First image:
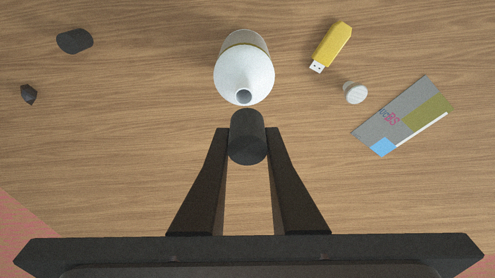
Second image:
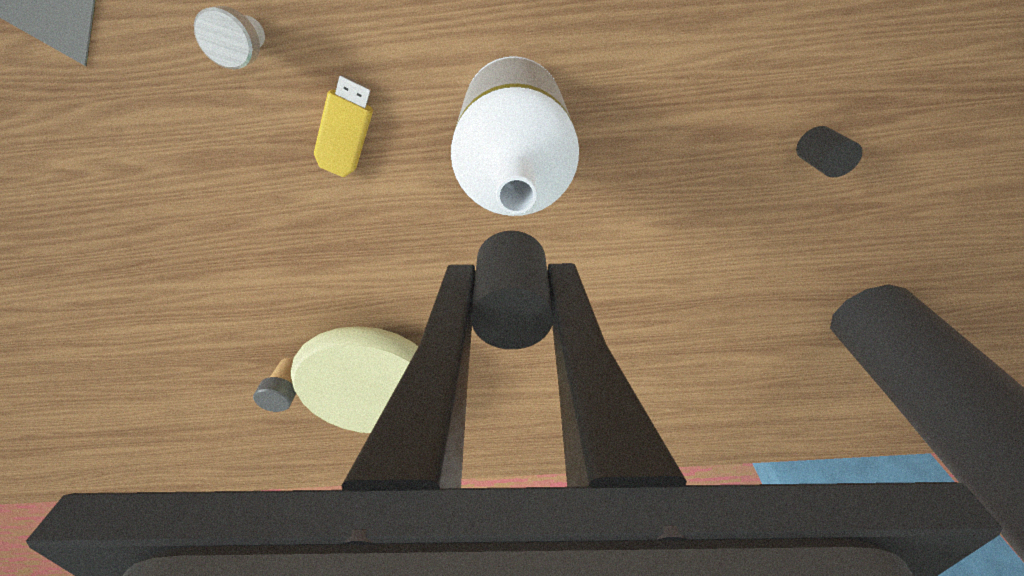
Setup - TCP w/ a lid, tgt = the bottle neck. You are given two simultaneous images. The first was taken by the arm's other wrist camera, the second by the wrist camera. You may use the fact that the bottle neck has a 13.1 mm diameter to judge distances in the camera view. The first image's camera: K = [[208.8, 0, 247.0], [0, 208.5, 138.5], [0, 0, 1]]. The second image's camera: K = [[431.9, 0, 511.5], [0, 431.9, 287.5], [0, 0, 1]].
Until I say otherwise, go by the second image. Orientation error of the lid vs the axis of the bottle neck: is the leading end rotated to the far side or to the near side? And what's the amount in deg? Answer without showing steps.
0 degrees

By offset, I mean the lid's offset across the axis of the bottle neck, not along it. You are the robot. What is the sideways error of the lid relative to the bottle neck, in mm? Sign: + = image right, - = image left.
-2.0 mm

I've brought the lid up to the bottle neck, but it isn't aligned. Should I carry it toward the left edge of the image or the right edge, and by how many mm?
The right edge, 2.0 mm

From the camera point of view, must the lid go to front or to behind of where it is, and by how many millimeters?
To front, 1.8 mm

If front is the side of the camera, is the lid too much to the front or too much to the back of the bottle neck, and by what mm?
Too much to the back, 1.8 mm.

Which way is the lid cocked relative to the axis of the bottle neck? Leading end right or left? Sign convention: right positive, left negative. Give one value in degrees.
0
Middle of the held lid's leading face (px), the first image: (247, 122)
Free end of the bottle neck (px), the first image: (243, 96)
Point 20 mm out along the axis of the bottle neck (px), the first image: (243, 112)
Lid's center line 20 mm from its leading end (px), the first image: (247, 146)
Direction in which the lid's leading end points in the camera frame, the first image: [-0.01, -0.61, 0.79]
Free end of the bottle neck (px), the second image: (516, 195)
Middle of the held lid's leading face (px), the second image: (511, 259)
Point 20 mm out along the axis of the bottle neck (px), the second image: (517, 227)
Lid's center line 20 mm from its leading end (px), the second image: (511, 310)
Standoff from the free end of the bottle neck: 33.8 mm
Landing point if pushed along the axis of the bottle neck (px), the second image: (510, 201)
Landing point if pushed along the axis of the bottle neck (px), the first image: (246, 94)

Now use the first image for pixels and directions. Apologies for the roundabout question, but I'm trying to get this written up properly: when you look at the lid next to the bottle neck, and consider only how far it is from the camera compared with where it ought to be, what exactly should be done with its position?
Move it farther from the camera

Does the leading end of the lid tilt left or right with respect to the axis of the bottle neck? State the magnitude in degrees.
0 degrees
